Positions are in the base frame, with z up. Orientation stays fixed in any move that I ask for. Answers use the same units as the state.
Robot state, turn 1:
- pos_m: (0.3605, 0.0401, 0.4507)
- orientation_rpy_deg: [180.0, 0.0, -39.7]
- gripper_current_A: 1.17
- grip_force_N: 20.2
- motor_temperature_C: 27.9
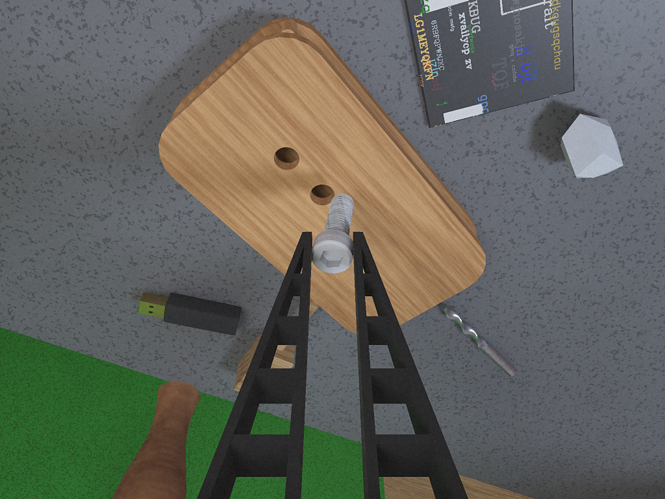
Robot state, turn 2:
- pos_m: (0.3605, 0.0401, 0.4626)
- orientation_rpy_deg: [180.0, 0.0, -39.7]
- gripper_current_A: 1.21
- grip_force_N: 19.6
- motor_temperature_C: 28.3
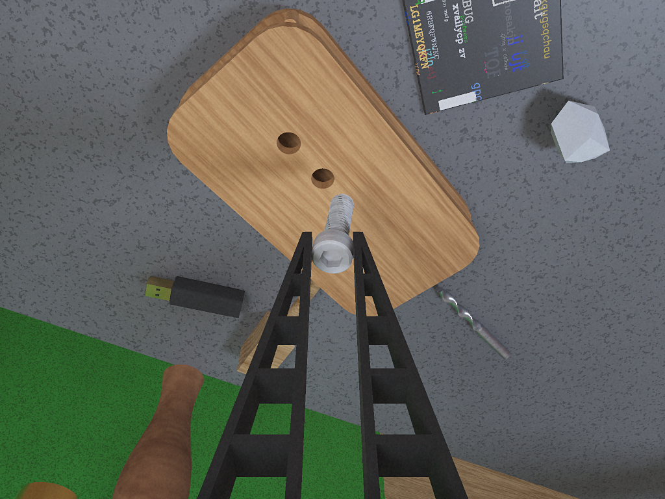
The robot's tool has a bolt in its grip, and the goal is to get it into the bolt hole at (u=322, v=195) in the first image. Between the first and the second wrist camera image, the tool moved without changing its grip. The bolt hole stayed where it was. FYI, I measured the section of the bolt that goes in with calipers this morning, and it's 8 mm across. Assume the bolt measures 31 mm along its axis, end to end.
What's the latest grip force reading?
19.6 N
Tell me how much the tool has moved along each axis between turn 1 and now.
(0.0000, 0.0000, 0.0119)
